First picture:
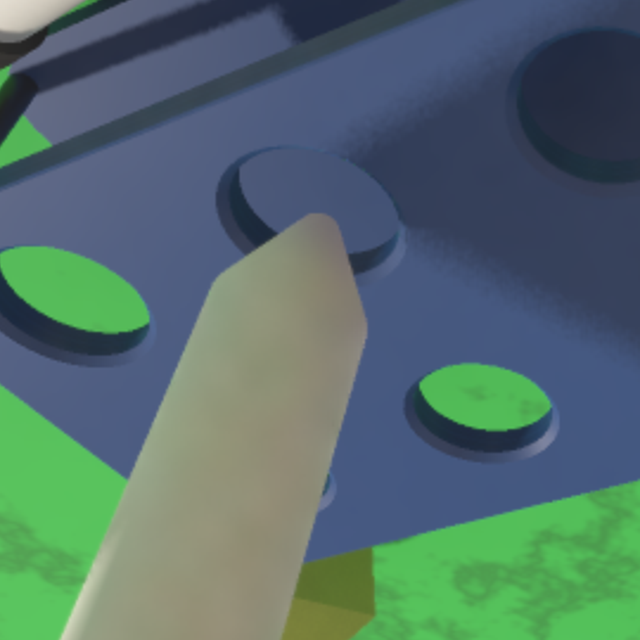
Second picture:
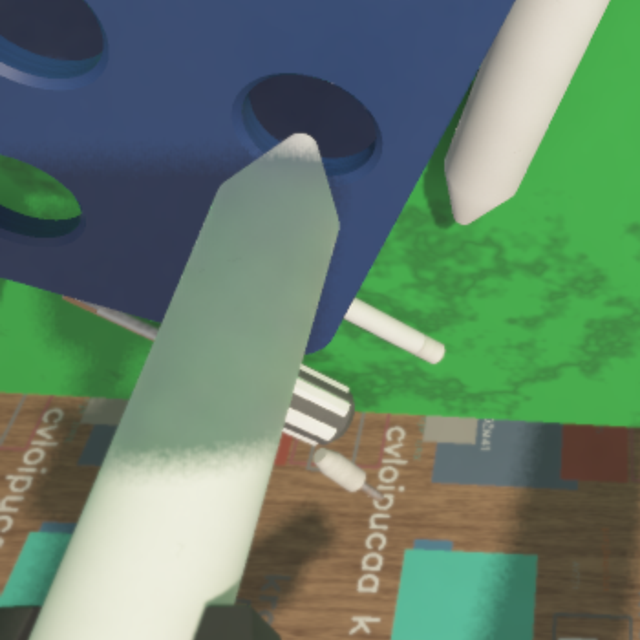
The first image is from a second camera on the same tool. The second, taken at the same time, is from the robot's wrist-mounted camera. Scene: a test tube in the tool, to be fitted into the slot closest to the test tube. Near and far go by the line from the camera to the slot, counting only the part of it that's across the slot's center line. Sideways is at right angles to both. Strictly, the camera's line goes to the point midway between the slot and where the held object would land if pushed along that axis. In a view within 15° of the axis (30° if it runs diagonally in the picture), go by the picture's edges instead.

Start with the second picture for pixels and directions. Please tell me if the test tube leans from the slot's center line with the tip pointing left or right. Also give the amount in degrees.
0 deg
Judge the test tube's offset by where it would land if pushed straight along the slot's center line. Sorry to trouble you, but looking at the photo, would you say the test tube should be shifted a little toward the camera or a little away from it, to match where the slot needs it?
toward
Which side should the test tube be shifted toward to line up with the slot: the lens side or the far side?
the lens side
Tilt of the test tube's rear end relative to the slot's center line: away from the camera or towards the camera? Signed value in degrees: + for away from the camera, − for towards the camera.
0
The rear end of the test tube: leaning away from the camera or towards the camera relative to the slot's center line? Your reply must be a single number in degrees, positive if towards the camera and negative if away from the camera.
0
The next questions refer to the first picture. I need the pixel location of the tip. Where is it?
[320, 226]
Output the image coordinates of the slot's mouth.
[313, 222]
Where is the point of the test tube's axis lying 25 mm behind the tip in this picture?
[274, 358]
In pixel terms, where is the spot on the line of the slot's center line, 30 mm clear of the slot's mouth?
[255, 382]
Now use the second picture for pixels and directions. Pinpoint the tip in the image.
[302, 143]
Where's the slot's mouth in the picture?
[308, 133]
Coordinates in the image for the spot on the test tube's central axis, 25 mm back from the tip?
[266, 248]
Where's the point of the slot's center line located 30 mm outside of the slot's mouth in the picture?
[264, 260]
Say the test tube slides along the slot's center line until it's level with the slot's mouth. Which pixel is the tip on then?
[304, 138]
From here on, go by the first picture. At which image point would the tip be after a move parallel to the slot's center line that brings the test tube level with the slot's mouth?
[323, 220]
